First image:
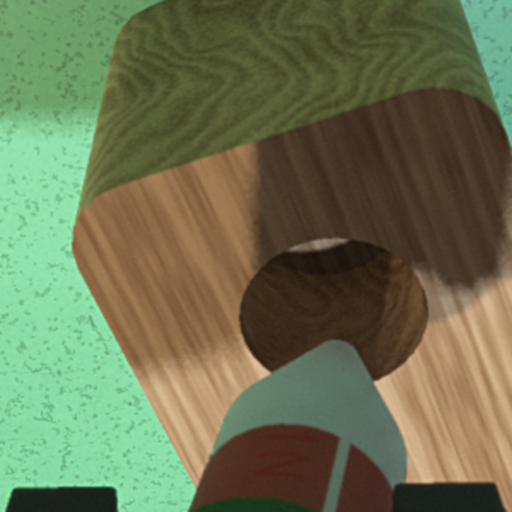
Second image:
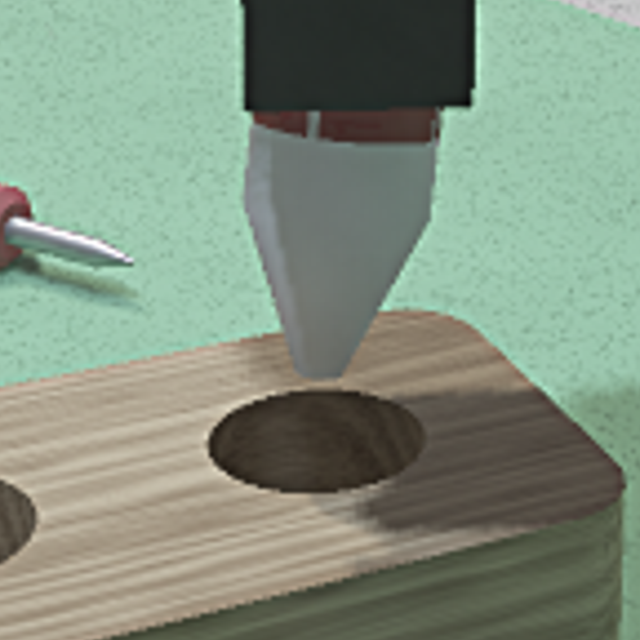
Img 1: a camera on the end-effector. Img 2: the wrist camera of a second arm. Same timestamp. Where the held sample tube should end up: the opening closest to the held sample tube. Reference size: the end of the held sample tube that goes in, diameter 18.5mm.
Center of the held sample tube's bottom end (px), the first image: [337, 358]
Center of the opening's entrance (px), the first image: [333, 316]
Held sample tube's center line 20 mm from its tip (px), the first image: [306, 475]
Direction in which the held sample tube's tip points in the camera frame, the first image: [0.18, -0.31, 0.93]
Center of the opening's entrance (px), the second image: [317, 439]
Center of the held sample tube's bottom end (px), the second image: [318, 373]
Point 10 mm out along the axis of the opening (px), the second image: [316, 349]
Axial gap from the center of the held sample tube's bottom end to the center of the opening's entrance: 0.73 cm
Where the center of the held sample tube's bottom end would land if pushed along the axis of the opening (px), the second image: [319, 439]
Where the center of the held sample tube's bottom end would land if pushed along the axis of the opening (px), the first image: [333, 315]

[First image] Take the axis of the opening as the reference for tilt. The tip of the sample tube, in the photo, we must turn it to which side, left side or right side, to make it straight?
left

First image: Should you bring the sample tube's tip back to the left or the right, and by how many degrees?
The left, 11°

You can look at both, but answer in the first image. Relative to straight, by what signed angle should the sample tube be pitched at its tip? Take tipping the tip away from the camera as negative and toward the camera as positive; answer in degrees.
+8°

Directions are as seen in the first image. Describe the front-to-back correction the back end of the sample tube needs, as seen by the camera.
Leaning away from the camera

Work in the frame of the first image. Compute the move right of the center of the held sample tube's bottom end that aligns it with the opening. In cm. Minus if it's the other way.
0.00

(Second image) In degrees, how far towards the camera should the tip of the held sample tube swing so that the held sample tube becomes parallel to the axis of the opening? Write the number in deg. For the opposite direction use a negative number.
-12

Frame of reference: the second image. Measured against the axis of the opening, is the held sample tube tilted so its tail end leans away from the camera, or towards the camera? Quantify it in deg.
Away, 12°
